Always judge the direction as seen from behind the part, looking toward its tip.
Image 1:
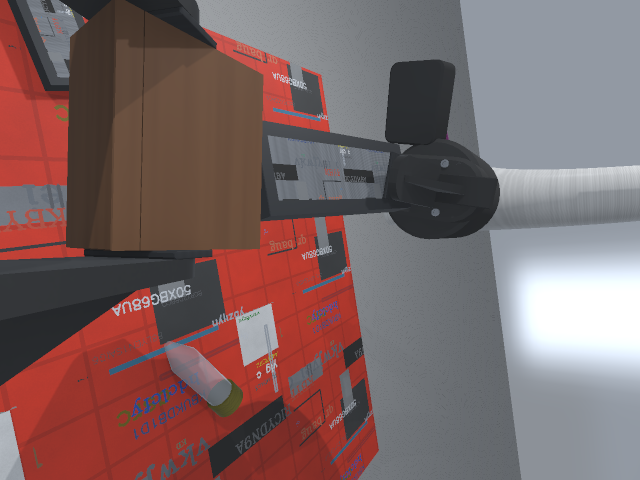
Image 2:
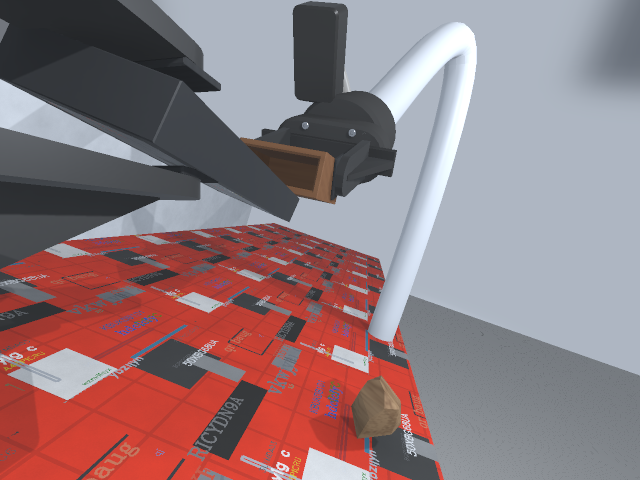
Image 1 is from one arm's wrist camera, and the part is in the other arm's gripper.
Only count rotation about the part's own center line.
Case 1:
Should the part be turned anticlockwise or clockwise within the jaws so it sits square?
Anticlockwise
